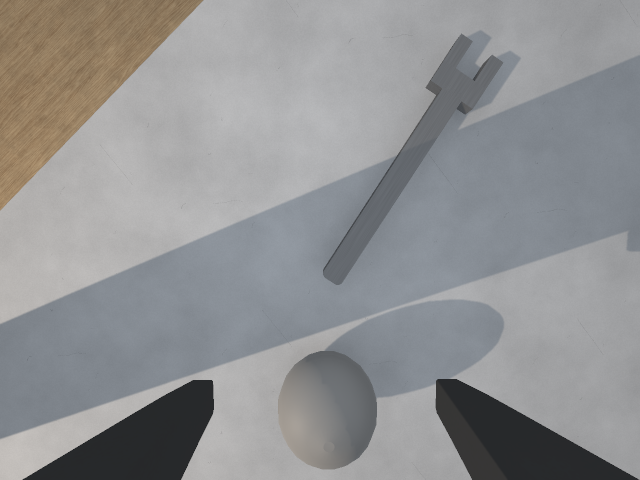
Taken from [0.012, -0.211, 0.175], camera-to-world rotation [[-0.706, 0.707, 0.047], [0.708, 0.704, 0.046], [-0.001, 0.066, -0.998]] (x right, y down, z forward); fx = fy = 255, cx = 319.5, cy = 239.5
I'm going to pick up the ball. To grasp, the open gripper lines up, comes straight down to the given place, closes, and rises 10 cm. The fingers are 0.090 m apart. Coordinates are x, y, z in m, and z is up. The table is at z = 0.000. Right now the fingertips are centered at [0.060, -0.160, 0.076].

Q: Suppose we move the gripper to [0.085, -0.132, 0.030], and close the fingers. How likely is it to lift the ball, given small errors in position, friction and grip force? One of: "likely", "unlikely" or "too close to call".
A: likely

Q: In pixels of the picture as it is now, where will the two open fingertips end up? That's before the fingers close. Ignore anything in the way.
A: [252, 403] and [403, 402]

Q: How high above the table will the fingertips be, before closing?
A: 0.030 m

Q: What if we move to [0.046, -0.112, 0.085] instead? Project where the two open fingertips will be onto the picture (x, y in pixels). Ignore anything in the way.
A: [322, 473] and [561, 472]

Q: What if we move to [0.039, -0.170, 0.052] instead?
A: [248, 320] and [429, 320]

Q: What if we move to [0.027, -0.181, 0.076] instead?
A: [231, 305] and [459, 304]

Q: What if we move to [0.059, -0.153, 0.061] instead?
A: [239, 383] and [433, 382]
